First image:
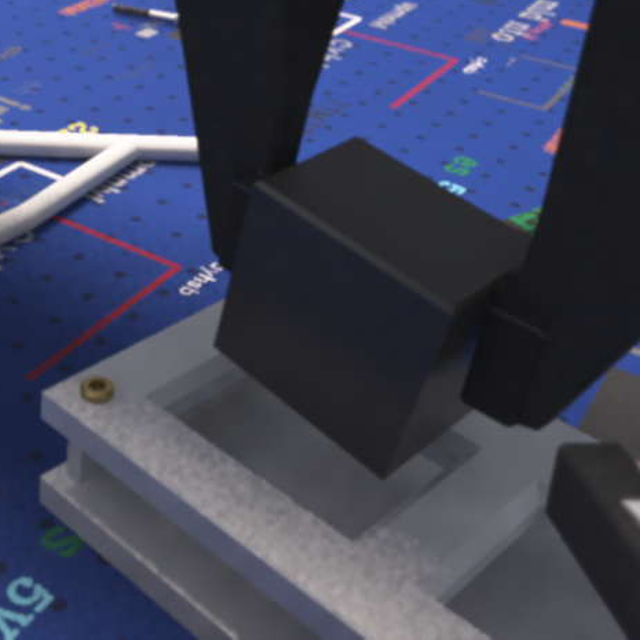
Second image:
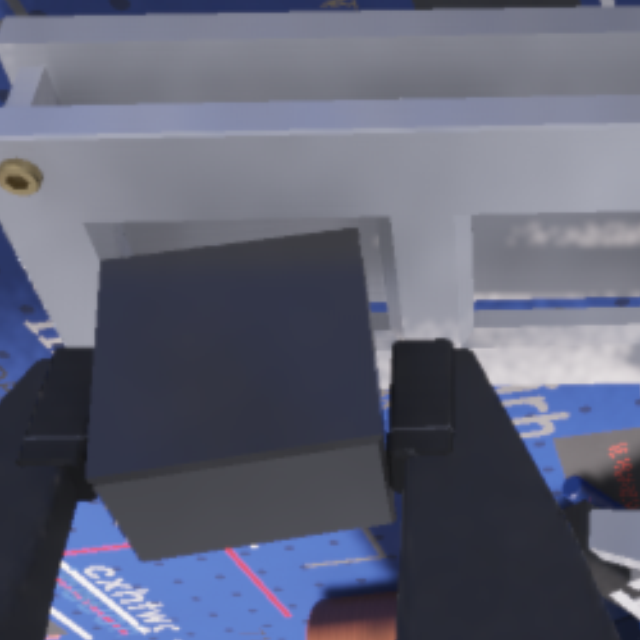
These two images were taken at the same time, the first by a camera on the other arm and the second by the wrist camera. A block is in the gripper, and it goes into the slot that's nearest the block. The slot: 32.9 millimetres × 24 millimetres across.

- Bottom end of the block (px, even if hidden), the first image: (340, 381)
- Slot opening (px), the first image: (309, 421)
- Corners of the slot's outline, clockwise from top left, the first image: (163, 397), (273, 335), (462, 446), (355, 529)
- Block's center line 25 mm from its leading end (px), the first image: (391, 238)
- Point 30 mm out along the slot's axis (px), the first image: (345, 232)
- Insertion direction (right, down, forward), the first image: [-0.04, 0.85, 0.53]
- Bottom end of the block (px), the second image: (246, 291)
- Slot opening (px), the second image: (256, 291)
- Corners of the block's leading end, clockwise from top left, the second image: (107, 258), (352, 227), (367, 320), (149, 350)
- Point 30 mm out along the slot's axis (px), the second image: (226, 500)
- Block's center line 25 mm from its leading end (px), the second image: (253, 473)
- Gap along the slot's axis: 4 mm
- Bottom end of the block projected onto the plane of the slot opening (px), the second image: (250, 264)
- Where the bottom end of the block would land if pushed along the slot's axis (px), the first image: (335, 405)
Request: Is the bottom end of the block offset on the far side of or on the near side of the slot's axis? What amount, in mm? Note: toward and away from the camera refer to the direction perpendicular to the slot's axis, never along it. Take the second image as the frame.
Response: Near side, 5 mm
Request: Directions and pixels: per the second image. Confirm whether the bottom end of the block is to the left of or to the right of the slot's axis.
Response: Left
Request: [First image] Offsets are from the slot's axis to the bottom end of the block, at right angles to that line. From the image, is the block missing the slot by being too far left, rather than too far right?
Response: No
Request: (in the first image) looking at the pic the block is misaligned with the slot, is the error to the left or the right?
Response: to the right
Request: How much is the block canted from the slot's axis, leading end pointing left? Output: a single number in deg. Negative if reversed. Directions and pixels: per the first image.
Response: 6
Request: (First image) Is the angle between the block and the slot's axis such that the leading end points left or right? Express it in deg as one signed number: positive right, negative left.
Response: -6
